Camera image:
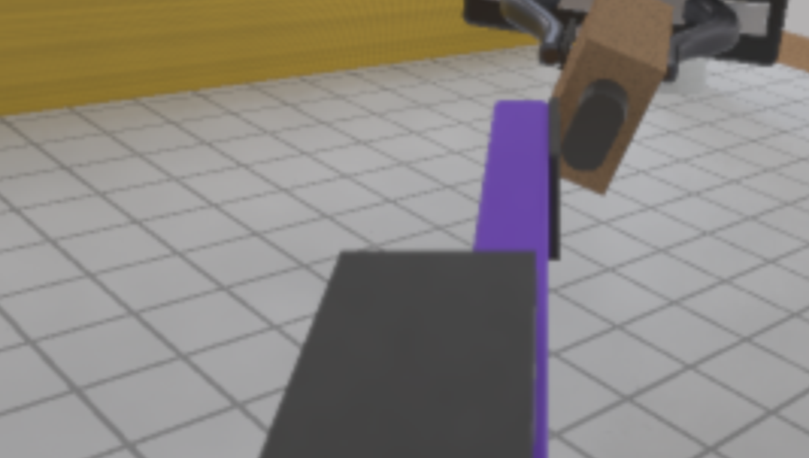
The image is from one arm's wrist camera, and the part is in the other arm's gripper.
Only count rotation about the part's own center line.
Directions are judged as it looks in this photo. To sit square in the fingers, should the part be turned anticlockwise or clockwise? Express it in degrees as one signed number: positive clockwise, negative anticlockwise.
-17
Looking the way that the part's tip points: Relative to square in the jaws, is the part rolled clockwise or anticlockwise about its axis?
Anticlockwise
